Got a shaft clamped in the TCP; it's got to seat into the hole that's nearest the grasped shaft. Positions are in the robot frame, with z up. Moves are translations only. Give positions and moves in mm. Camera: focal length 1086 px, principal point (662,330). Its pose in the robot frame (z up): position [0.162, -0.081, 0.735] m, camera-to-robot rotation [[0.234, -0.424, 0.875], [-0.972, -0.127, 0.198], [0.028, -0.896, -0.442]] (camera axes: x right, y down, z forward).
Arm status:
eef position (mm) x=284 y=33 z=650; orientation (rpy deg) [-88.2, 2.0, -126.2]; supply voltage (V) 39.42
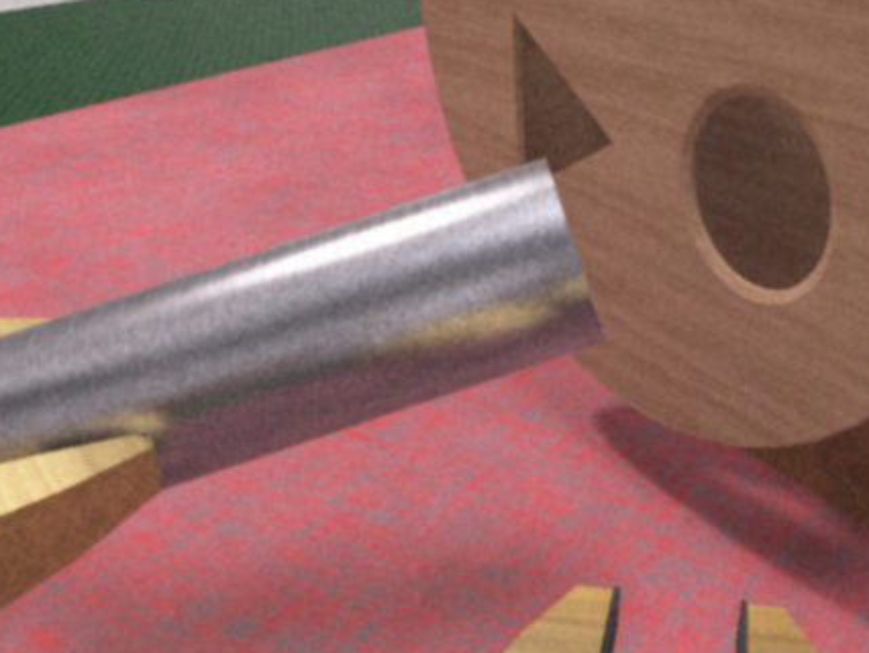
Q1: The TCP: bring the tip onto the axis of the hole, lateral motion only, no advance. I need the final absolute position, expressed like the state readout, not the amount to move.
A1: x=283 y=32 z=652
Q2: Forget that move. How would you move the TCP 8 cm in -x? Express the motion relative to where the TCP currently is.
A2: x=-80 y=0 z=0
